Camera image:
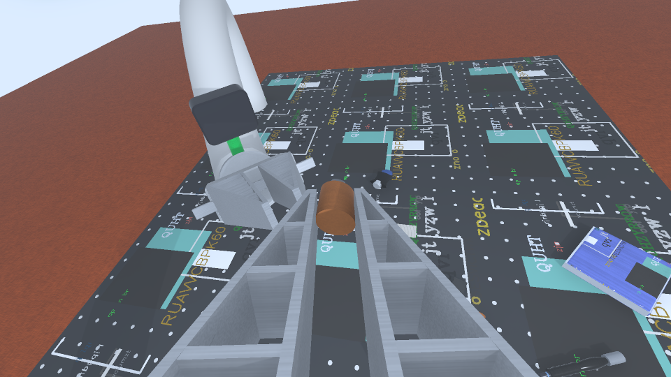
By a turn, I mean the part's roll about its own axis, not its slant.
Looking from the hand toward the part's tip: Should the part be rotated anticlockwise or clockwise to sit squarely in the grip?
Anticlockwise

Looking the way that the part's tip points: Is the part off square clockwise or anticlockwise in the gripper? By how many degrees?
Clockwise, 18 deg

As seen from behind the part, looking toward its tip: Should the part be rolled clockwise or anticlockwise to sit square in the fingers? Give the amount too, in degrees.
Anticlockwise, 18 deg

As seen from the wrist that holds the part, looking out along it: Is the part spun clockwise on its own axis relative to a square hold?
Yes
